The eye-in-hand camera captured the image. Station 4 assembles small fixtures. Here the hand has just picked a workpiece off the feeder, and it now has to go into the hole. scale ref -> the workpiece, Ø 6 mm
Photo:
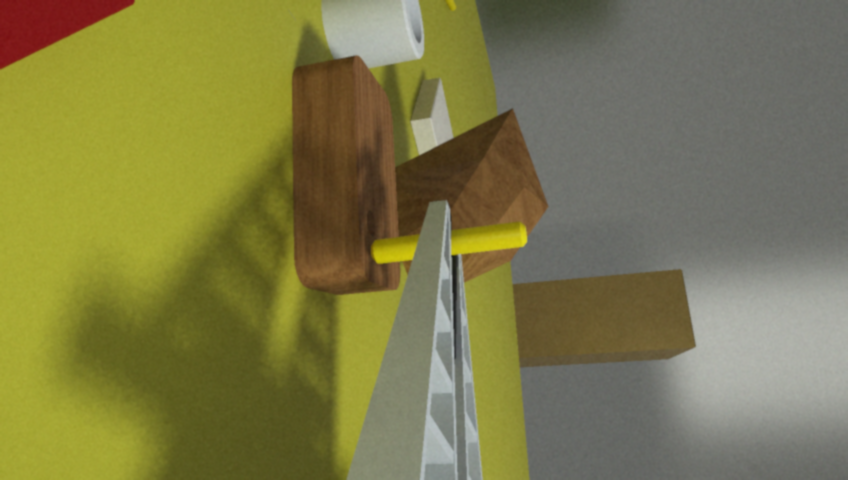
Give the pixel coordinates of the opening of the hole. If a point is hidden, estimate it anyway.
[371, 223]

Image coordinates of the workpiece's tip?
[373, 252]

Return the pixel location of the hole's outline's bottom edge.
[372, 236]

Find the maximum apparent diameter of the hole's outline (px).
26

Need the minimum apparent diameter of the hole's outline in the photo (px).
8

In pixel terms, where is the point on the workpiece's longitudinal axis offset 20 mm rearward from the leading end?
[451, 242]

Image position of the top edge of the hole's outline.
[369, 210]

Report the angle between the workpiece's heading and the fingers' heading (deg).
90

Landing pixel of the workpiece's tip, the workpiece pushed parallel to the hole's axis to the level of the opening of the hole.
[367, 252]

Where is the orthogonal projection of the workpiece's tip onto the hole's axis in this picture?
[376, 222]

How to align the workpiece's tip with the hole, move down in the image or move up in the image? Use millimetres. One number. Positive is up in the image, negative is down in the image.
+7.4

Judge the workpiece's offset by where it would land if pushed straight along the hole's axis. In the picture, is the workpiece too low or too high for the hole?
It's too low in the picture.

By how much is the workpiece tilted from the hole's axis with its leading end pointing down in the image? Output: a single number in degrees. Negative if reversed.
+1

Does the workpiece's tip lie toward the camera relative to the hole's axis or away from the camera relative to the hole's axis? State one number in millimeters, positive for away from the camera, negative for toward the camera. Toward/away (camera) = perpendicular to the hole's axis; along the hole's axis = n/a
-5.6

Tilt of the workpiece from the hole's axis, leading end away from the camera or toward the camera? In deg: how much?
1 deg away
